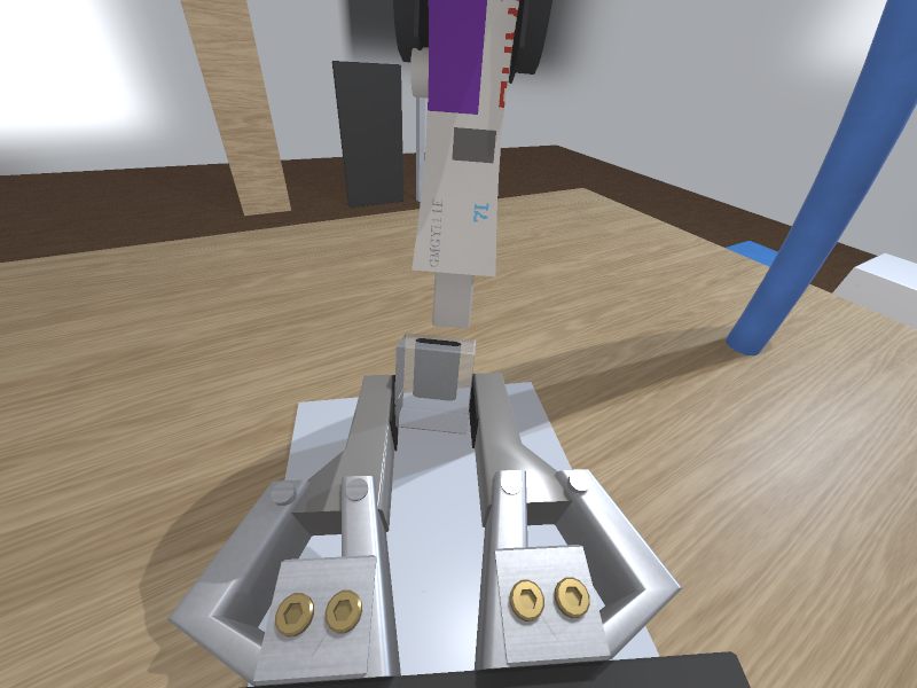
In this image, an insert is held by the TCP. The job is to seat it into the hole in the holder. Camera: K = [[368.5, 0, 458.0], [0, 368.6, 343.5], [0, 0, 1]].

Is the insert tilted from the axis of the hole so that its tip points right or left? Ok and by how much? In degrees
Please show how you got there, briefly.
Tip at (450, 326)
50 mm back along its center line: (465, 129)
If it were straight, that would be at (466, 128)
The difference has a component of 1.4 px left
At about 4.1 px/mm, that's 1.4 / 4.1 = 0.3 mm
Its tail end leans asin(0.3 / 50) = 0° that way
Answer: 0°
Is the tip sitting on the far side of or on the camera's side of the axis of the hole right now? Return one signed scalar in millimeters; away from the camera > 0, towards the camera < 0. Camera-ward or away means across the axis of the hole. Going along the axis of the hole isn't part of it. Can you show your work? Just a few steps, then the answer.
Tip at (450, 326), hole at (438, 342)
Gap along the axis ≈ 2.4 mm
Pushed straight in, it lands at (450, 334)
Its miss has a component of 8.8 px away from the camera
Scale that way ≈ 1.1 px/mm
Offset = 8.8 / 1.1 = 8.0 mm
Answer: 8.0
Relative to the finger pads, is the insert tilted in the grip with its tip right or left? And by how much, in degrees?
1° right
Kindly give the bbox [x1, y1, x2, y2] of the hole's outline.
[415, 338, 460, 346]
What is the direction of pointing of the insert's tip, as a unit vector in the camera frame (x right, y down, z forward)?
[-0.08, 0.95, 0.30]
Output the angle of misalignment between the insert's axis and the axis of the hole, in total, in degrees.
1
